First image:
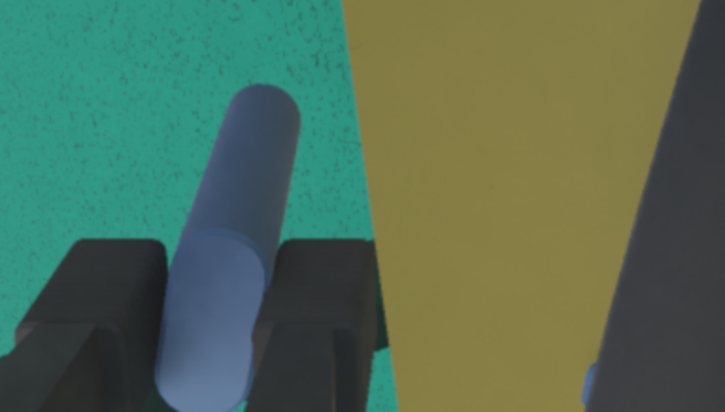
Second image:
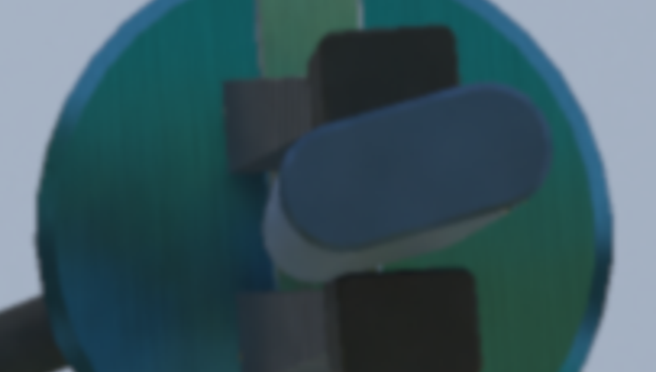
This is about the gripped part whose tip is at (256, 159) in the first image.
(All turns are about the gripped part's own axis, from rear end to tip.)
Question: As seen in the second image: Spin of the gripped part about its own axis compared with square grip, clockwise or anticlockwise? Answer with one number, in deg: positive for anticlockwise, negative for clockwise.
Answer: 12.8
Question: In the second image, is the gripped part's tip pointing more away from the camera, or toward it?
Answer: Toward
